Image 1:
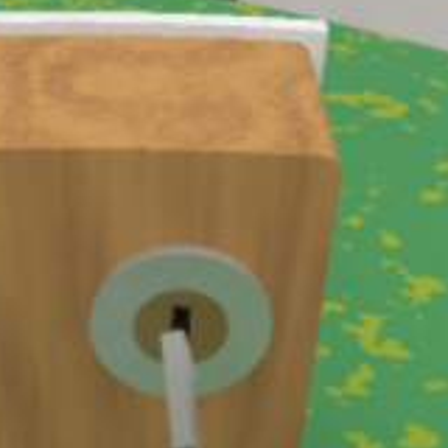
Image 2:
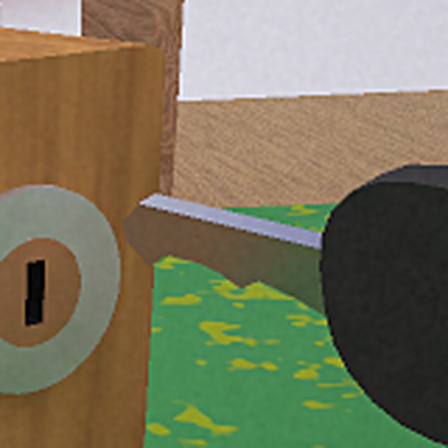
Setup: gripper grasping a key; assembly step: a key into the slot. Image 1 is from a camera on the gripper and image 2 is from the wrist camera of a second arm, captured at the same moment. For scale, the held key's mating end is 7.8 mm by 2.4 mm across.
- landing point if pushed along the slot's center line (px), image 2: [28, 194]
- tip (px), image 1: [176, 341]
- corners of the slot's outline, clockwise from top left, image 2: [26, 262], [44, 259], [43, 322], [25, 326]
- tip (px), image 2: [133, 226]
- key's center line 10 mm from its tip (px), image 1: [183, 394]
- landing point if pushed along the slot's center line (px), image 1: [175, 256]
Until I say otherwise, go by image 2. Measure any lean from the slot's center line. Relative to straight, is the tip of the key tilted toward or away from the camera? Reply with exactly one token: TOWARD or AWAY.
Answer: TOWARD
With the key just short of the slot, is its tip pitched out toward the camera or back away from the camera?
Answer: Out toward the camera
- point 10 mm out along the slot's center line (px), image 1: [181, 372]
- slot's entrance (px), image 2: [34, 293]
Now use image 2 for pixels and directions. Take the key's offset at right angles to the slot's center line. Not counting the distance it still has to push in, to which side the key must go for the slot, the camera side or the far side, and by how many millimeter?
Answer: To the far side, 6 mm.
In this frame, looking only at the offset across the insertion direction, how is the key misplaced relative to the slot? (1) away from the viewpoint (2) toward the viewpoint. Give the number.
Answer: 2
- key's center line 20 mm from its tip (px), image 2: [282, 267]
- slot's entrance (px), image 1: [180, 328]
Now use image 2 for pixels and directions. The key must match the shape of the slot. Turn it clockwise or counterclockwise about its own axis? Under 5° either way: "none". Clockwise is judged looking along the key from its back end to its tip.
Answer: clockwise
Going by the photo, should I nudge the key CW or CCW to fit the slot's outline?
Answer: Nudge it 17° CW.
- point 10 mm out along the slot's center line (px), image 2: [85, 314]
